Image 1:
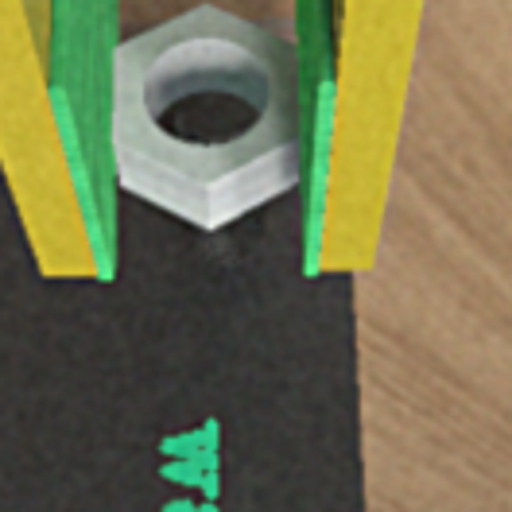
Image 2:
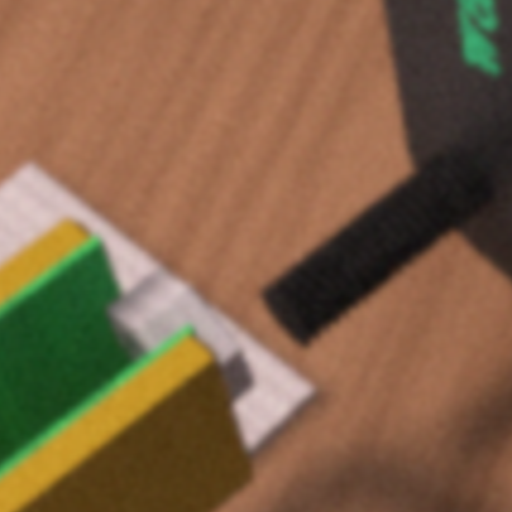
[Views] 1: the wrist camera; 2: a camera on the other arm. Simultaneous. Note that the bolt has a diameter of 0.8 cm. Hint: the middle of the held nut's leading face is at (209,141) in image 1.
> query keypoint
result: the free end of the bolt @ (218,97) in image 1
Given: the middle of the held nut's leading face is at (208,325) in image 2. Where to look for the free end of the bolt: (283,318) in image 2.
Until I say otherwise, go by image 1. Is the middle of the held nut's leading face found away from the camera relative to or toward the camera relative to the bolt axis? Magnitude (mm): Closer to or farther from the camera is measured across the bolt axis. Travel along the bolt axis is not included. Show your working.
Image 1: leading end at (209,141), bolt at (218,97)
Image 2: leading end at (208,325), bolt at (283,318)
Let g be the gap along the axis, d the offset away from image 1's camera, and s the offset to the right in image 1
s ≈ -0.9 mm
In image 1 it looks -3.2 mm out along the axis: 0.5 g + 0.87 d + 0.01 s = -3.2
In image 2 it looks 6.2 mm out along the axis: 0.97 g + 0.21 d + 0.14 s = 6.2
Solving: g = 8.4 mm, d = -8.5 mm
Answer: Toward, 8.5 mm

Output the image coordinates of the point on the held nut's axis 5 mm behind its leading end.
(207,105)

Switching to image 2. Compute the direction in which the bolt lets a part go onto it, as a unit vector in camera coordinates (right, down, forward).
[0.72, -0.62, 0.32]

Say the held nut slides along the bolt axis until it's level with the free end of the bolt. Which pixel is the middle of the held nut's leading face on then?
(274,275)

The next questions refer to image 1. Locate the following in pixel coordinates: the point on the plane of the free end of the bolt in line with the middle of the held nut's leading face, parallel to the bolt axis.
(213,191)

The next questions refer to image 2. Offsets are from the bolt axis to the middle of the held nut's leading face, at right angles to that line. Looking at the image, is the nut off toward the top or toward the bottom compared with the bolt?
It's off toward the top of the image.

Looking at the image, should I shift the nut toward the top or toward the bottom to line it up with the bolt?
Shift it toward the bottom of the image.
